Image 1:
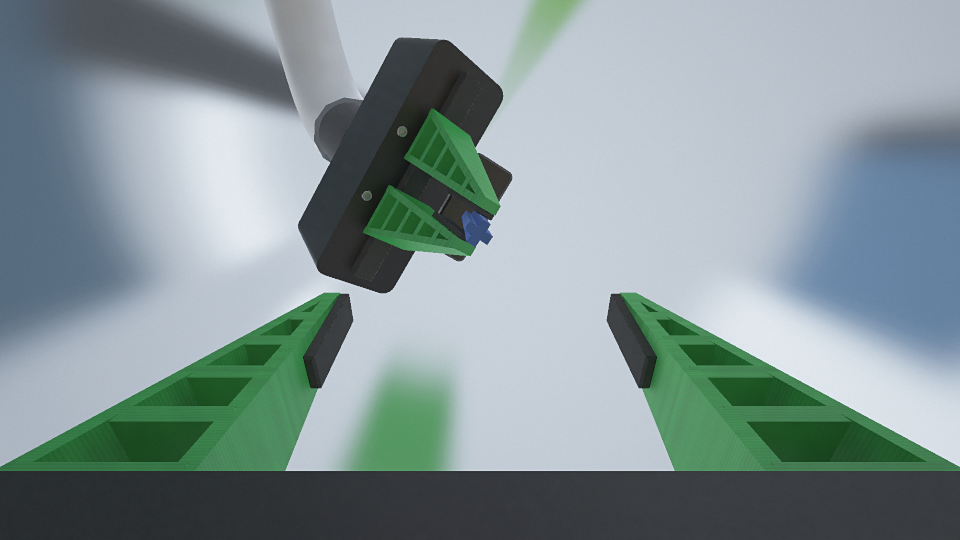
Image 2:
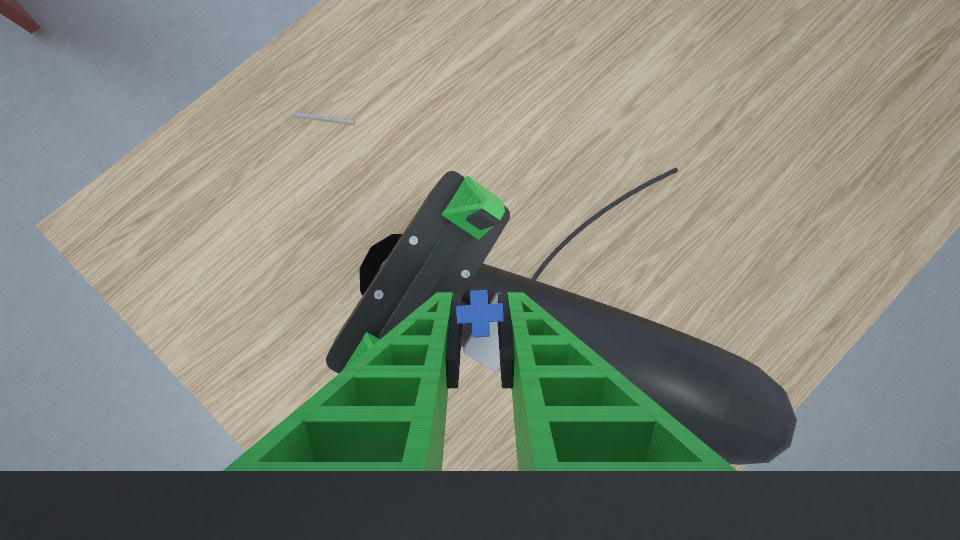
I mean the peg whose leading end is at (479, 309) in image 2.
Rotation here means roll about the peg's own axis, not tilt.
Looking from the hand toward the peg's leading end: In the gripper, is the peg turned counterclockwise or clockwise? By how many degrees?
Counterclockwise, 3°
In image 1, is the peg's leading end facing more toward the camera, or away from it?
Toward
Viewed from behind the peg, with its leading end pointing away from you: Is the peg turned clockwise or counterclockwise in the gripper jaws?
Counterclockwise
